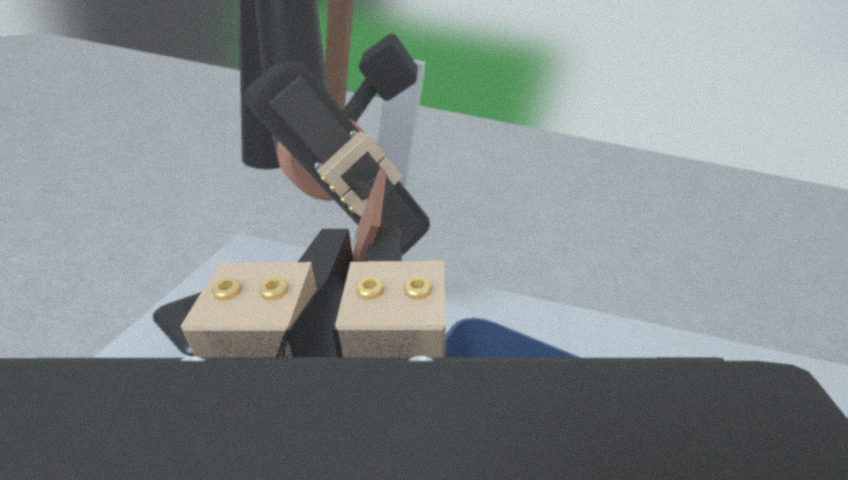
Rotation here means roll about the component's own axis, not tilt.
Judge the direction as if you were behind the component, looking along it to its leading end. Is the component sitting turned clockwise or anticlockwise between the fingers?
clockwise
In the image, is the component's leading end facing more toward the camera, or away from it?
away
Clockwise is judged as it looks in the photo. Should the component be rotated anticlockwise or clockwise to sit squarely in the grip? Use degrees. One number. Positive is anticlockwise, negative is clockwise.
+23.4
